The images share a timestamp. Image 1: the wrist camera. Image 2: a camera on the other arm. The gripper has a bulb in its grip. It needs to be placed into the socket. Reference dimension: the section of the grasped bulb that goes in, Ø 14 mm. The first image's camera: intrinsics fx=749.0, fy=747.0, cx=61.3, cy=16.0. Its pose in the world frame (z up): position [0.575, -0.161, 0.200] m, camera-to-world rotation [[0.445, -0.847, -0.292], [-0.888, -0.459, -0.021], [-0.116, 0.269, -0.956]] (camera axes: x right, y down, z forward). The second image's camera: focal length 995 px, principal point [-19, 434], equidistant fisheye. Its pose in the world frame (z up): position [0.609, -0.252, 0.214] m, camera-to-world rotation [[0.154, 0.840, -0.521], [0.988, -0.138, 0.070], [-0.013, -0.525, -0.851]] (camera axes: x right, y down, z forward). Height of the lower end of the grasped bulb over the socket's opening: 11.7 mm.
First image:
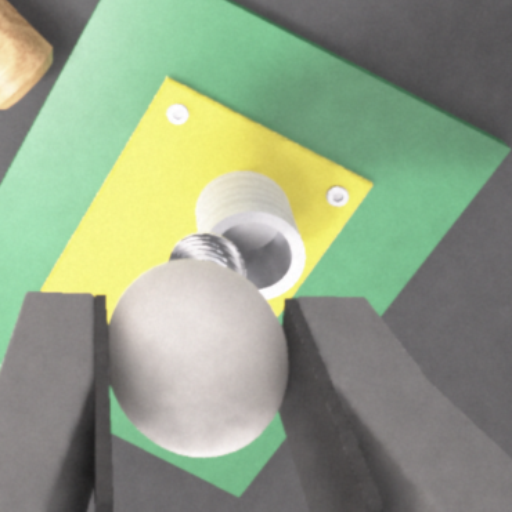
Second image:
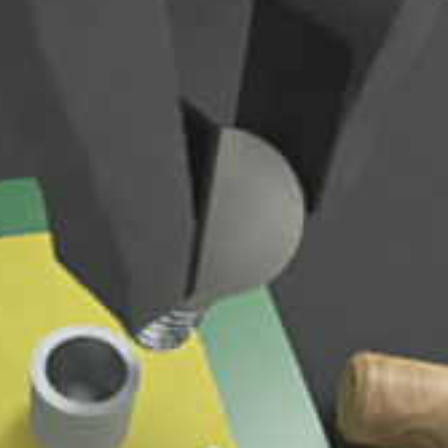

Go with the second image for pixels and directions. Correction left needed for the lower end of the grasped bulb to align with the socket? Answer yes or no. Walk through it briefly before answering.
Leading end at [153, 321], socket at [86, 368]
Gap along the axis ≈ 11.7 mm
Pushed straight in, it lands at [144, 360]
Its miss has a component of 56.6 px right
Scale that way ≈ 5.51 px/mm
Offset = 56.6 / 5.51 = 10.3 mm
Answer: Yes

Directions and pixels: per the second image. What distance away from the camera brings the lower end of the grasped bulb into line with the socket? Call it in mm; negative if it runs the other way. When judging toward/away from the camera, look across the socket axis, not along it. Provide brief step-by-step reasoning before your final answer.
The second image: leading end at [153, 321], socket at [86, 368]
The first image: leading end at [206, 266], socket at [252, 256]
Let g be the gap along the axis, d the offset away from the second image's camera, and s the offset to the right in the second image
s ≈ 10.3 mm
In the second image it looks 9.7 mm out along the axis: 0.59 g + 0.81 d - 0.04 s = 9.7
In the first image it looks -8.4 mm across the axis (right is positive): -0.88 d - 0.47 s = -8.4
Solving: g = 11.6 mm, d = 4.0 mm
Answer: -4.0

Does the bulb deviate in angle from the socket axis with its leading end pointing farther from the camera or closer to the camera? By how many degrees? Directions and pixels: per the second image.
Farther, 1 deg

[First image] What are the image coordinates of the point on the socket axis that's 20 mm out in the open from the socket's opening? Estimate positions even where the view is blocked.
[267, 324]

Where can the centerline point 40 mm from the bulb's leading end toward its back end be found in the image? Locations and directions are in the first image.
[189, 393]

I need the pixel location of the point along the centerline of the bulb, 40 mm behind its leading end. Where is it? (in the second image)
[245, 168]

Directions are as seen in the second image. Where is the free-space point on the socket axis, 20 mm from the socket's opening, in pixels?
[94, 298]

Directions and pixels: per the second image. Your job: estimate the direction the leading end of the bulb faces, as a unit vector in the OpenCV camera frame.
[-0.20, 0.45, 0.87]

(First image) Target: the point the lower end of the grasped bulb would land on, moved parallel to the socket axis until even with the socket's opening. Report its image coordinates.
[202, 231]
